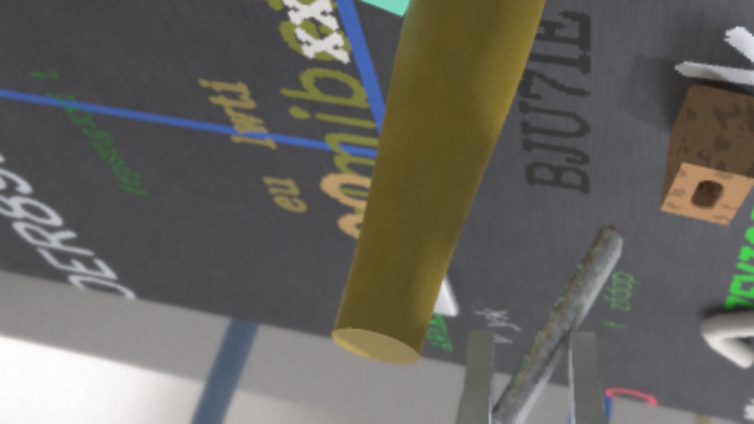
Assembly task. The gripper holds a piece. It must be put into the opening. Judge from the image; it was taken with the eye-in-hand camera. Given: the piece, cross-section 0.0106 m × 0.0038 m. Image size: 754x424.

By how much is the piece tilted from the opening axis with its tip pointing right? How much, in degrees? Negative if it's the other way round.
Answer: 21
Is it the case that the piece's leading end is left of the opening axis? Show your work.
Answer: Tip at (613, 237), opening at (706, 195)
Gap along the axis ≈ 21.4 mm
Pushed straight in, it lands at (630, 126)
Its miss has a component of 83.5 px left
Scale that way ≈ 5.55 px/mm
Offset = 83.5 / 5.55 = 15.0 mm
Answer: Yes
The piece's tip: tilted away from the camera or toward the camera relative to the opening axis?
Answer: Toward
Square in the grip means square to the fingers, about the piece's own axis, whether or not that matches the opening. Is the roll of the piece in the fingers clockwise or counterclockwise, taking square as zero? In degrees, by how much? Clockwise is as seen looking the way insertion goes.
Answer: Counterclockwise, 2 degrees
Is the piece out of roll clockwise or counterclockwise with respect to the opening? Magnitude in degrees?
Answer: Counterclockwise, 6 degrees
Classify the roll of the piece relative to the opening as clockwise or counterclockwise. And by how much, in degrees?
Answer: Counterclockwise, 6 degrees
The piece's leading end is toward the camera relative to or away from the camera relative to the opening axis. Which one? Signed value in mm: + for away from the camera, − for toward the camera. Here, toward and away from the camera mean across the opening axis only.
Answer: -20.7
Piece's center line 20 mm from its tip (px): (550, 343)
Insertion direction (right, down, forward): [0.22, -0.77, 0.60]
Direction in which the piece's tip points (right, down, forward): [0.54, -0.71, 0.45]
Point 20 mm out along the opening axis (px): (697, 295)
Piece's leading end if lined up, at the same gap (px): (696, 302)
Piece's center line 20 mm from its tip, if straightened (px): (594, 359)
